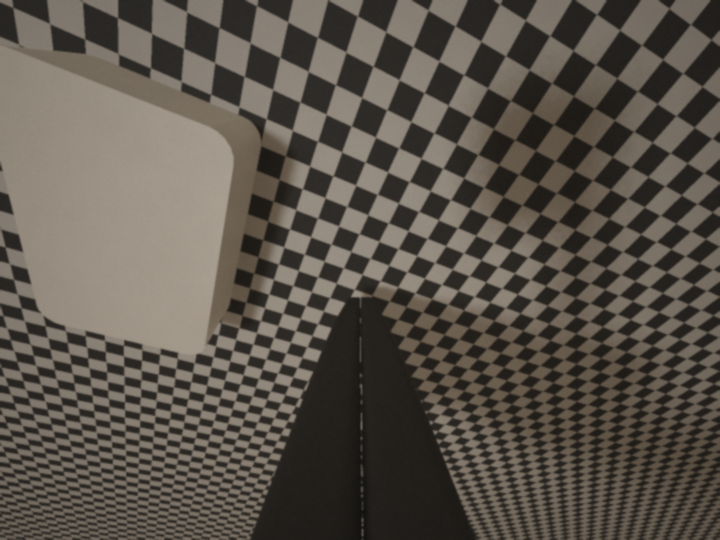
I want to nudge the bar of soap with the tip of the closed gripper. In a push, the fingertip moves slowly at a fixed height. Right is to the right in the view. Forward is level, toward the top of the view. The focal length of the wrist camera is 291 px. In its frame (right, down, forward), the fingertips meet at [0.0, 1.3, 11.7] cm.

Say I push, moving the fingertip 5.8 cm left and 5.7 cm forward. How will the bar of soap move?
It slides, and turns counterclockwise by about 35° (seen from above).

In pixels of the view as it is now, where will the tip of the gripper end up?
[166, 155]
